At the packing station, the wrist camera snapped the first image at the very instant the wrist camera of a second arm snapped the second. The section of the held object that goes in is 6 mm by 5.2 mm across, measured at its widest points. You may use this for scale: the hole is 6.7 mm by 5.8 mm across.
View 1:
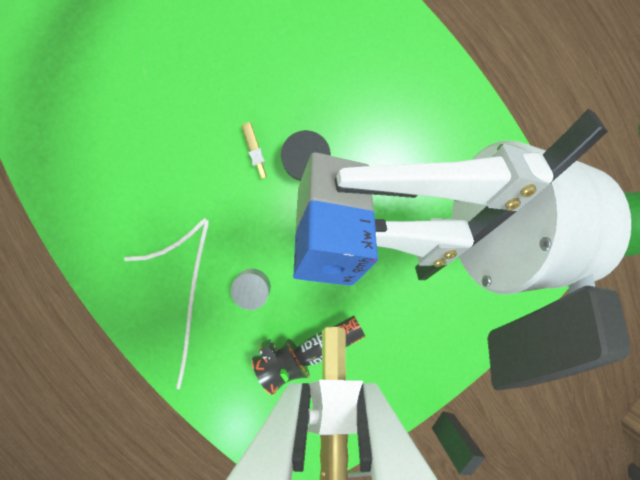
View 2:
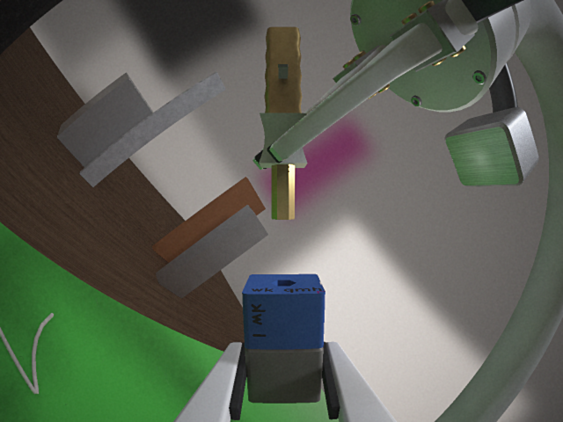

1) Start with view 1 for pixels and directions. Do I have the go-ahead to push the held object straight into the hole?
Yes. It's lined up and straight, so slide it straight in.
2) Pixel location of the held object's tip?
[333, 329]
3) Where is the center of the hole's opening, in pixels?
[333, 269]
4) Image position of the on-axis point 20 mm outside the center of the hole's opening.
[333, 342]
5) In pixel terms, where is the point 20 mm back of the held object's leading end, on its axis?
[333, 408]
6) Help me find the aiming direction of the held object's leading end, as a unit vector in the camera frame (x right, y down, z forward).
[0.01, -0.87, 0.50]
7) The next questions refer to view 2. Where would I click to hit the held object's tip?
[283, 219]
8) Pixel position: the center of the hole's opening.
[283, 282]
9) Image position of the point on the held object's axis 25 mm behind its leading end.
[283, 122]
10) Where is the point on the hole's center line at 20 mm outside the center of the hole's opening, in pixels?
[283, 206]
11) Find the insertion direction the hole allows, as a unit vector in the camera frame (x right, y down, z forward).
[0.01, 1.00, 0.03]
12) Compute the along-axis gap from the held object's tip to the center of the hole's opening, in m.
0.0167
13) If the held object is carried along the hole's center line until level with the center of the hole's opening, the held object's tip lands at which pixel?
[283, 282]
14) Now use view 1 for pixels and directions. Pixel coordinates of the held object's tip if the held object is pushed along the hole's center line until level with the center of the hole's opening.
[333, 269]
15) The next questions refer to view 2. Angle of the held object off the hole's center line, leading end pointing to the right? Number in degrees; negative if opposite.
-1
